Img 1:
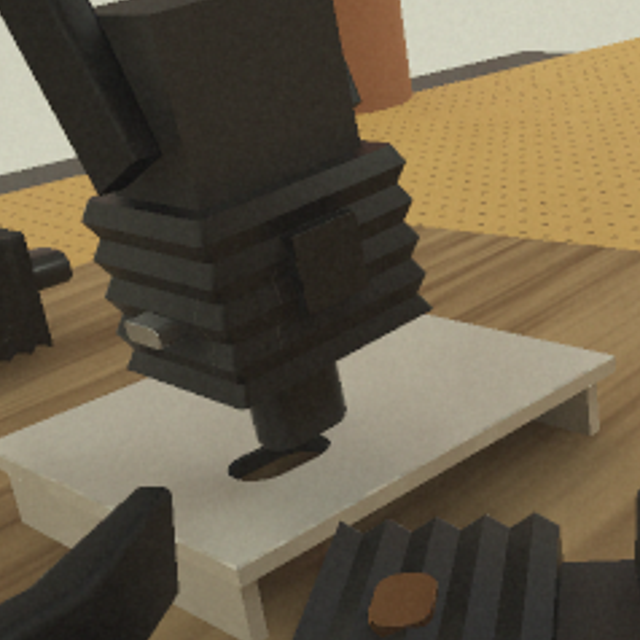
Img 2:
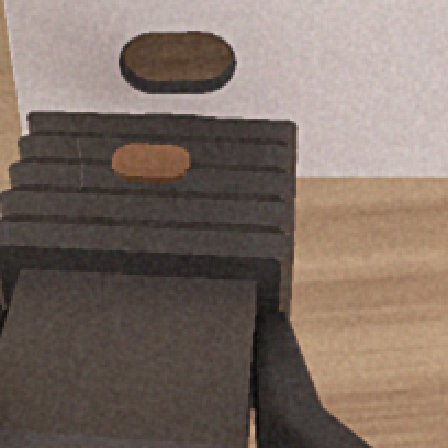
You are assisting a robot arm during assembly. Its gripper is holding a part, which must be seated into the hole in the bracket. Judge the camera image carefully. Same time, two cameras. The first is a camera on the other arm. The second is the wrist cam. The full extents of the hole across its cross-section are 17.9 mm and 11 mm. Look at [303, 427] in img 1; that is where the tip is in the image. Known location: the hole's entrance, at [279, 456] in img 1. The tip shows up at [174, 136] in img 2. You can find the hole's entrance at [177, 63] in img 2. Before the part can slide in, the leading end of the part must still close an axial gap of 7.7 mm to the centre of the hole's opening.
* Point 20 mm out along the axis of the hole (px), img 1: [259, 347]
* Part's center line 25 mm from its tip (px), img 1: [268, 286]
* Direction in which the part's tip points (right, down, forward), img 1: [0.14, 0.88, 0.45]
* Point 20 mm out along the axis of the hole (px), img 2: [173, 136]
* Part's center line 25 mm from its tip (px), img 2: [156, 240]
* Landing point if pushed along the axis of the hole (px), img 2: [176, 108]
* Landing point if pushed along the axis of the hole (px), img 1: [311, 469]
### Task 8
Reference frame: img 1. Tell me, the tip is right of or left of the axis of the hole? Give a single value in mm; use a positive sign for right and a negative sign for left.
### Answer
+5
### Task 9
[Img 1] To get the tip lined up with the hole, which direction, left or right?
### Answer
Left
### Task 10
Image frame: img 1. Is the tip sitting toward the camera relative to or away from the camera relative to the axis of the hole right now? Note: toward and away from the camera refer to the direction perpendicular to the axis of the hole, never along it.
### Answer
Toward
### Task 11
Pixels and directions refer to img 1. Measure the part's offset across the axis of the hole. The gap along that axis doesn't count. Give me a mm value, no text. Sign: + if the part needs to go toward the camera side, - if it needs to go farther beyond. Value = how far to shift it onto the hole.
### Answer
-8
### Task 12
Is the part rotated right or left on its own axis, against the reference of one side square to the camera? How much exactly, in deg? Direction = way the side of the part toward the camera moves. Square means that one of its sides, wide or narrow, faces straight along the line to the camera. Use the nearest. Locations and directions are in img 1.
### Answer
Right, 34°
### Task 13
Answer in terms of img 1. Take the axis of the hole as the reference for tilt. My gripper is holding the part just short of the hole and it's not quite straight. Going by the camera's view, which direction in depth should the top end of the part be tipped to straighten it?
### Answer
Away from the camera
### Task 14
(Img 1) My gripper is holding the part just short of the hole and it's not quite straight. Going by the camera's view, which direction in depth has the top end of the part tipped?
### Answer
Toward the camera
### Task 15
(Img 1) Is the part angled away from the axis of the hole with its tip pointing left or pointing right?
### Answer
Right
